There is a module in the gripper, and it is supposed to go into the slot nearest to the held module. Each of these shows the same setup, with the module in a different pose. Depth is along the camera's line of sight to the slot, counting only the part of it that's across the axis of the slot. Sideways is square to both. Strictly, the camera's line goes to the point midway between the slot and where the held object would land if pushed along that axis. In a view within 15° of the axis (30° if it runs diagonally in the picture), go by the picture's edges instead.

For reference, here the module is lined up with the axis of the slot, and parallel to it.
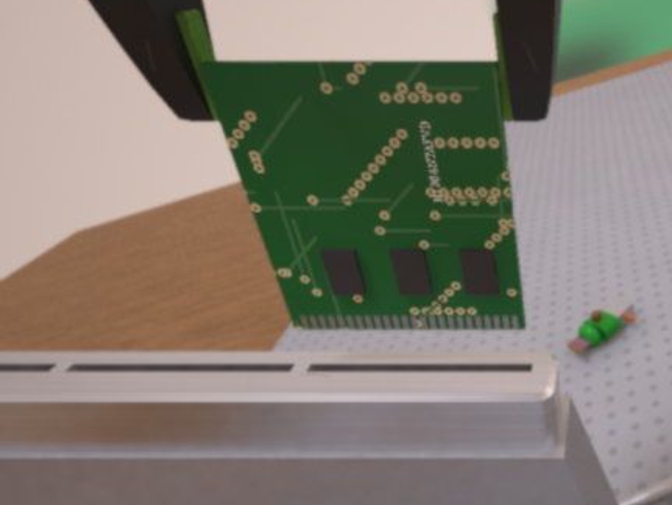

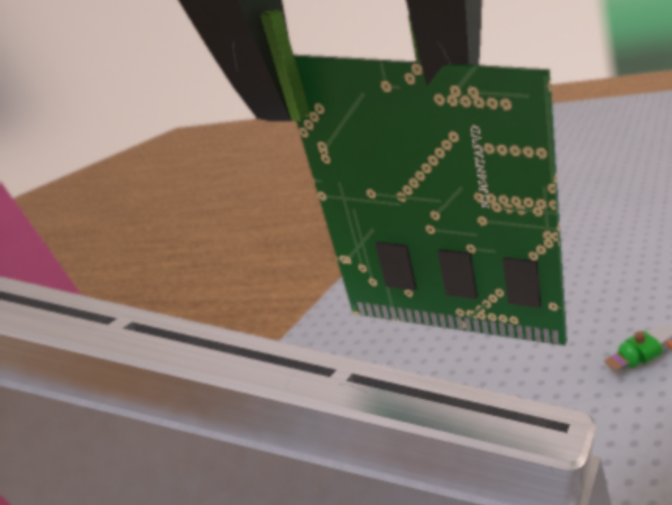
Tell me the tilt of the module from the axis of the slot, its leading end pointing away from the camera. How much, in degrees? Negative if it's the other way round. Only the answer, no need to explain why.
-3

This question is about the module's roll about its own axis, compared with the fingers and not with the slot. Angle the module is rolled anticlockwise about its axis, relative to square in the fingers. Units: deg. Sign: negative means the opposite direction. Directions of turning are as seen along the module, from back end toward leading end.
-13
